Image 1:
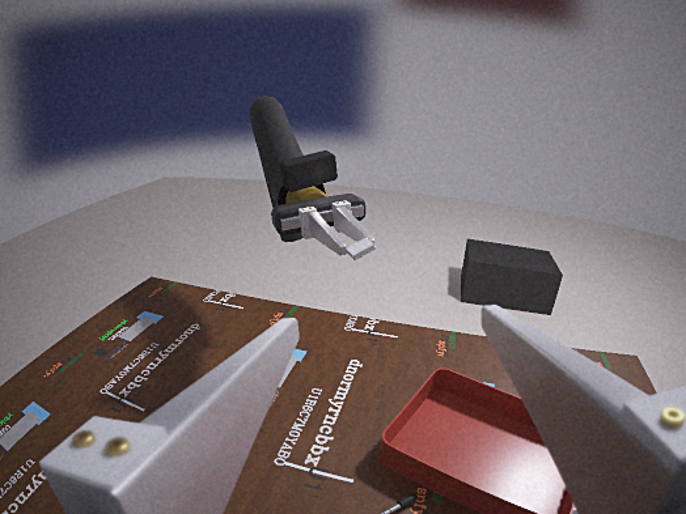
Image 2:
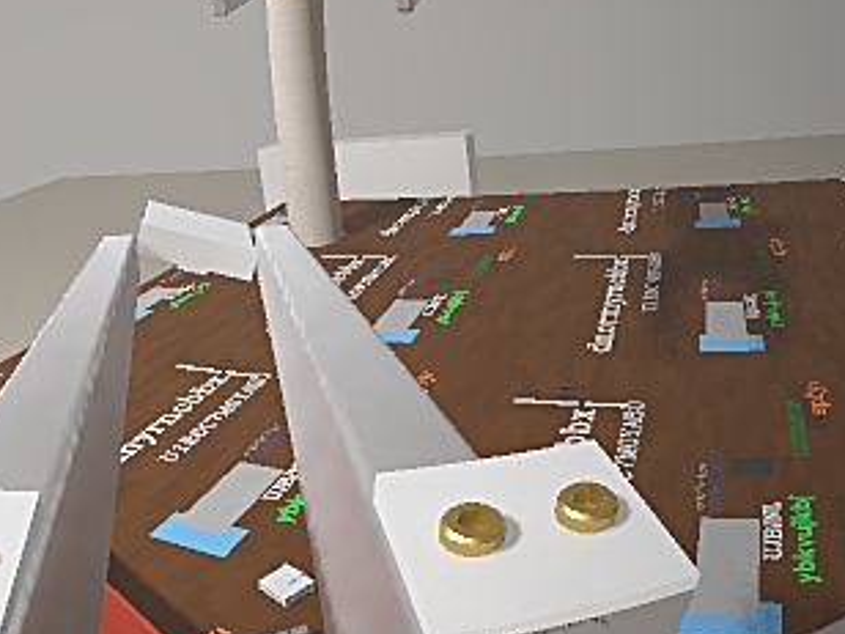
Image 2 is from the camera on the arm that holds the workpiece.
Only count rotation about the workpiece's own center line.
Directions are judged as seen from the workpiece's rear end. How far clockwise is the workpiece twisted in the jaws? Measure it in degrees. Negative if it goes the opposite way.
18

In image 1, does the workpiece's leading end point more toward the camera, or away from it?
toward

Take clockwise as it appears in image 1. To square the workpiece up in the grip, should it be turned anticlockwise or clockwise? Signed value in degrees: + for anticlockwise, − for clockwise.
-18
